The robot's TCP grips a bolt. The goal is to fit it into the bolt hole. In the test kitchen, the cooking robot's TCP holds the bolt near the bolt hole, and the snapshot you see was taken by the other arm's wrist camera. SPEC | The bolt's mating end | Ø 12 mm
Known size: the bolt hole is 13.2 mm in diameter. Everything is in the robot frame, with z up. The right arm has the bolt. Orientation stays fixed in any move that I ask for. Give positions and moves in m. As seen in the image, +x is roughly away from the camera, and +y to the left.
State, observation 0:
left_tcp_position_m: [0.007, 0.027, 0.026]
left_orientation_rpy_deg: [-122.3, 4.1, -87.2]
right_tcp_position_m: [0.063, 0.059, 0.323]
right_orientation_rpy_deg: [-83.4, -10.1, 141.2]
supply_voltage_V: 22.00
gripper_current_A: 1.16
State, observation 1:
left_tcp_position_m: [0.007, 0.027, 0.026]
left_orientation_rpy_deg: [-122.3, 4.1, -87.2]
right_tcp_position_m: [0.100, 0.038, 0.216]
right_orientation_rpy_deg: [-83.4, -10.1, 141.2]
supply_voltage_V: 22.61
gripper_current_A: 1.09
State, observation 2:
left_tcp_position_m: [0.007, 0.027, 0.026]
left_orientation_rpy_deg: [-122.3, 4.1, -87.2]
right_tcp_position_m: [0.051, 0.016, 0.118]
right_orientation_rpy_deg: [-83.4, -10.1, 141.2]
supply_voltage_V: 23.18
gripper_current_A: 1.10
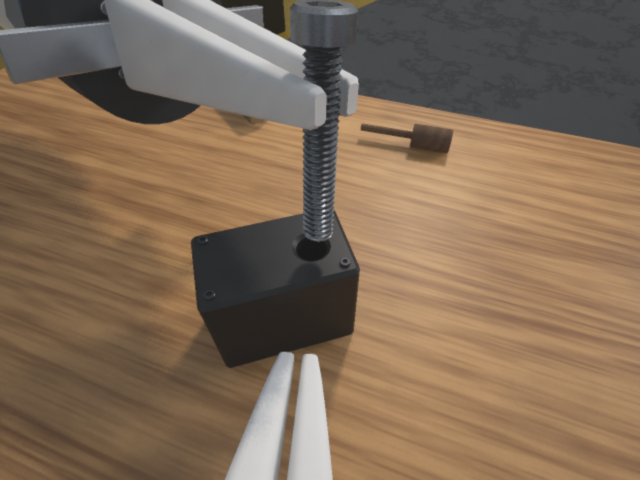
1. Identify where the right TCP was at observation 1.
[0.100, 0.038, 0.216]
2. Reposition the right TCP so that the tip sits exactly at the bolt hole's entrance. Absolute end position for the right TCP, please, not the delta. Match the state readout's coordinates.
[0.054, 0.019, 0.106]
